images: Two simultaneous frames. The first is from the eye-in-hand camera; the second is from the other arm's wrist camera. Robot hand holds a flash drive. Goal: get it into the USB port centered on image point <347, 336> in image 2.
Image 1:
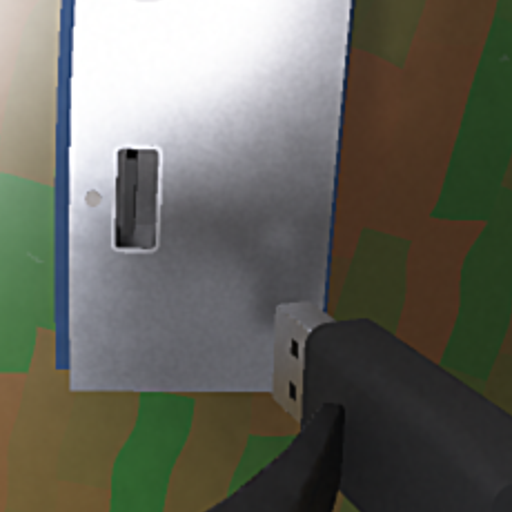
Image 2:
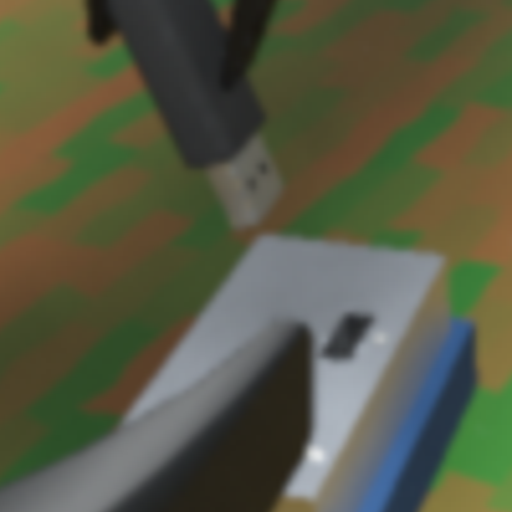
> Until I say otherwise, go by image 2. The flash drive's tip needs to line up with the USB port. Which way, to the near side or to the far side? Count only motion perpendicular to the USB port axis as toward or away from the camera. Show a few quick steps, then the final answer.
Image 2: leading end at [259, 209], USB port at [347, 336]
Image 1: leading end at [290, 349], USB port at [136, 199]
Let g be the gap along the axis, d the offset away from image 2's camera, and s the offset to the right in image 2
s ≈ -10.9 mm
In image 2 it looks 22.0 mm out along the axis: 0.82 g + 0.57 d + 0.01 s = 22.0
In image 1 it looks 16.1 mm out along the axis: 0.23 g + 0.86 d + 0.46 s = 16.1
Solving: g = 12.2 mm, d = 21.3 mm
So: Near side
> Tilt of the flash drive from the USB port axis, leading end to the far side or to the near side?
Near side
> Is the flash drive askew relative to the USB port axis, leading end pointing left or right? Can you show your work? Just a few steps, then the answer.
Leading end at [259, 209]
30 mm back along its center line: [178, 40]
If it were straight, that would be at [235, 37]
The difference has a component of 57.6 px left
At about 6.82 px/mm, that's 57.6 / 6.82 = 8.4 mm
Its tail end leans asin(8.4 / 30) = 16° that way, so its leading end points right
So: Right
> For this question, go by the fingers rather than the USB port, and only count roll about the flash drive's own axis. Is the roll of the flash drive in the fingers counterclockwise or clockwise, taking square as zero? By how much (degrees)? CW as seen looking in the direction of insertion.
1° clockwise
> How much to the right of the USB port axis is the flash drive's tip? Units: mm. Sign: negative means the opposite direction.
-10.9
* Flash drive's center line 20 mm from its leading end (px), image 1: [372, 418]
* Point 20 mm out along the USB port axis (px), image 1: [132, 242]
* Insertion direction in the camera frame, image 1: [-0.22, -0.39, 0.90]
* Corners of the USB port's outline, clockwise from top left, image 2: [345, 312], [376, 316], [349, 362], [317, 358]
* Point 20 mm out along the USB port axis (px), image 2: [334, 227]
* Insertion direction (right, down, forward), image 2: [-0.01, 0.83, 0.56]
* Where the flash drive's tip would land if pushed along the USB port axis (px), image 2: [268, 272]
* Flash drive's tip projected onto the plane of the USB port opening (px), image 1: [278, 315]
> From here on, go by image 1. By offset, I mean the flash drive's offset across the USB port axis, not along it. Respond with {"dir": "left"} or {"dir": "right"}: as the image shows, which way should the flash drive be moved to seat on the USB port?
{"dir": "left"}
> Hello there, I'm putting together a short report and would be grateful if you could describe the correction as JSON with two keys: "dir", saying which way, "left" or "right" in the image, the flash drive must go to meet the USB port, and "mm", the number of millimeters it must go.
{"dir": "left", "mm": 15.4}
